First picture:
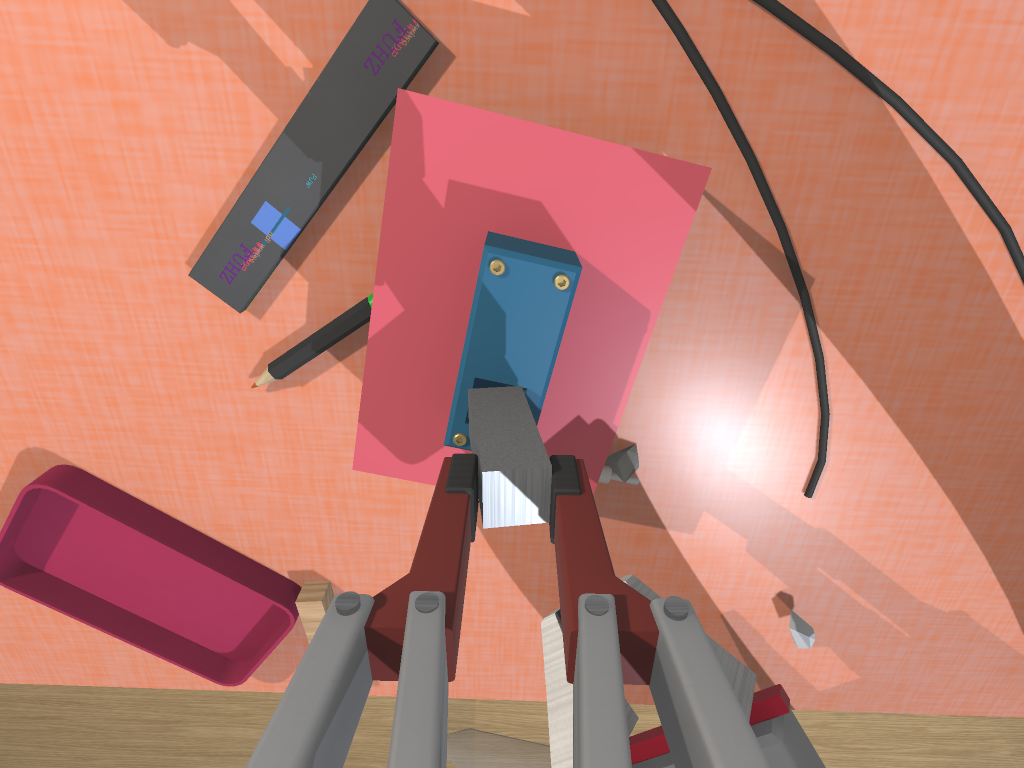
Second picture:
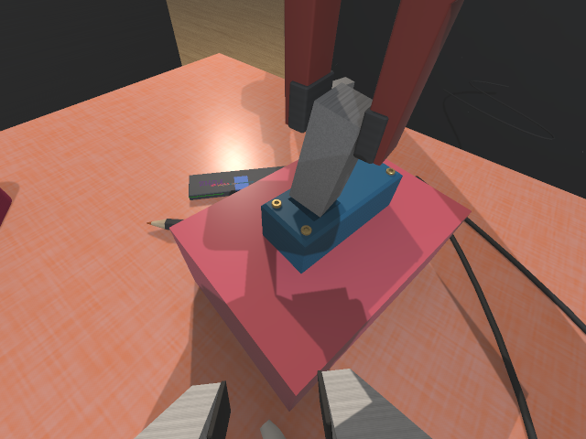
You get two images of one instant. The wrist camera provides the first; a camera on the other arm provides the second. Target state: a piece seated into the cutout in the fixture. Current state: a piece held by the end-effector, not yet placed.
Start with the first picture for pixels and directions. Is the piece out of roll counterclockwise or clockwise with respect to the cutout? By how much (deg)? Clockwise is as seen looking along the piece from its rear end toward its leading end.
12° counterclockwise
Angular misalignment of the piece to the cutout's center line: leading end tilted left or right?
Left
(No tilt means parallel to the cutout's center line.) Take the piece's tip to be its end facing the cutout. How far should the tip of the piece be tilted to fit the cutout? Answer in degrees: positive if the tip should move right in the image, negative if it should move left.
+9°
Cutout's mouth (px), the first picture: (495, 406)
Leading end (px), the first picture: (494, 411)
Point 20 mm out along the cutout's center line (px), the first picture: (493, 435)
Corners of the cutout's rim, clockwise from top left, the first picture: (474, 377), (527, 388), (515, 433), (464, 423)
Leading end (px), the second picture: (315, 195)
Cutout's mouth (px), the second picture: (314, 201)
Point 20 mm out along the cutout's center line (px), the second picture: (319, 169)
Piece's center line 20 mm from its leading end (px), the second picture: (326, 166)
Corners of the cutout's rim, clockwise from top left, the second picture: (287, 198), (314, 182), (341, 203), (314, 221)
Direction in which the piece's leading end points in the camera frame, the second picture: [-0.18, 0.56, 0.81]
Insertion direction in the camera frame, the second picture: [-0.05, 0.64, 0.77]
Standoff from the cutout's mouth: 3.8 mm
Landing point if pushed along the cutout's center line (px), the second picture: (314, 200)
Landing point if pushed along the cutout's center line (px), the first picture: (495, 405)
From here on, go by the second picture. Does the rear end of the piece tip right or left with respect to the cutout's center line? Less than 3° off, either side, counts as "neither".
Right
